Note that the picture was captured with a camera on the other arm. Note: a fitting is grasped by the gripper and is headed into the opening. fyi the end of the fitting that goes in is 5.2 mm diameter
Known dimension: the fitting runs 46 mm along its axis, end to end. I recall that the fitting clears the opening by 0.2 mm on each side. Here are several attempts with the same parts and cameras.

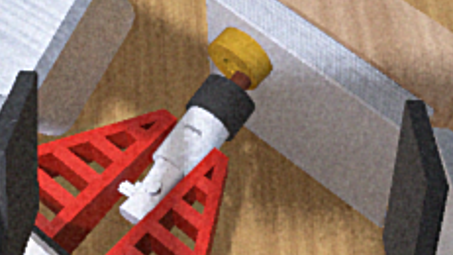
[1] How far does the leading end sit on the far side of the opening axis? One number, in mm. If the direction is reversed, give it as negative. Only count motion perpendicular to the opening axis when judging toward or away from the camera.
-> -1
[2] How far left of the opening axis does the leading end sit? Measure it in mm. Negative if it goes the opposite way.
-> -4
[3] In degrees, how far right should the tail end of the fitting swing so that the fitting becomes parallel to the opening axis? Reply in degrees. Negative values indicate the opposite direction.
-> -5

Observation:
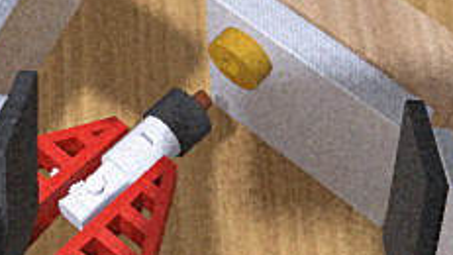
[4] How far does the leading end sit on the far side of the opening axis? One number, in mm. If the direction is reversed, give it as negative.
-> 2
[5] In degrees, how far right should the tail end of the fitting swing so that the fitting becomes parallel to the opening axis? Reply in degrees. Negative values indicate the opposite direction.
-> 4

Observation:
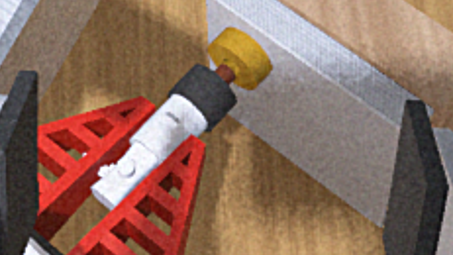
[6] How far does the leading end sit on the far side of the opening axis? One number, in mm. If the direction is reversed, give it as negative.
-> 0
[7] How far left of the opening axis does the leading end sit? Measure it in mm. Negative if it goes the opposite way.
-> 0
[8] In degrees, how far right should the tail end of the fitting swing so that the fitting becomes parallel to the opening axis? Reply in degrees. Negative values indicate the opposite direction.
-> 0

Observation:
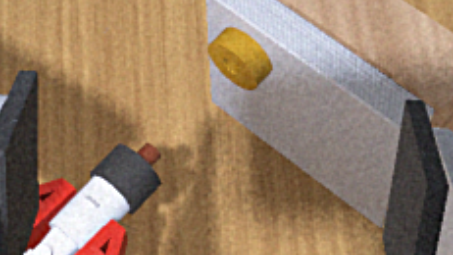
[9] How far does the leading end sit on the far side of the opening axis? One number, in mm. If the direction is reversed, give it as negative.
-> 0
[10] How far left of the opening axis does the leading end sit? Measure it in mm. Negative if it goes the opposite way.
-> 0
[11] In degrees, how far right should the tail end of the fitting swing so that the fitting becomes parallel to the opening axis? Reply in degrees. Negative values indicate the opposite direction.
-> 0

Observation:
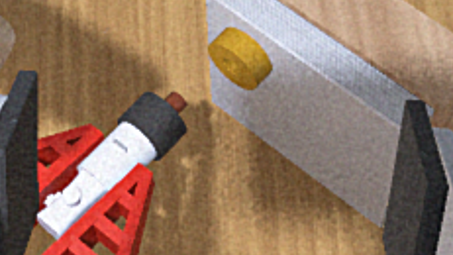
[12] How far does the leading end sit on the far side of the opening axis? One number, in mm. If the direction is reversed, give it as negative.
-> 1
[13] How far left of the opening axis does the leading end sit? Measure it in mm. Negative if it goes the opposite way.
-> 4
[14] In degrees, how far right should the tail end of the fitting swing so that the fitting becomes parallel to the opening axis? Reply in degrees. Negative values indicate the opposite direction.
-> 1

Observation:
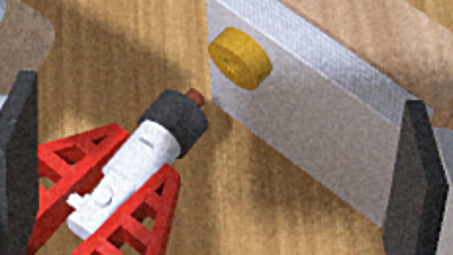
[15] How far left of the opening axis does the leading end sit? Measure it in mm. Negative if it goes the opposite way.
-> 1
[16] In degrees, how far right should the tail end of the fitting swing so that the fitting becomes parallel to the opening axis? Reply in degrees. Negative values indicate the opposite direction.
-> -3
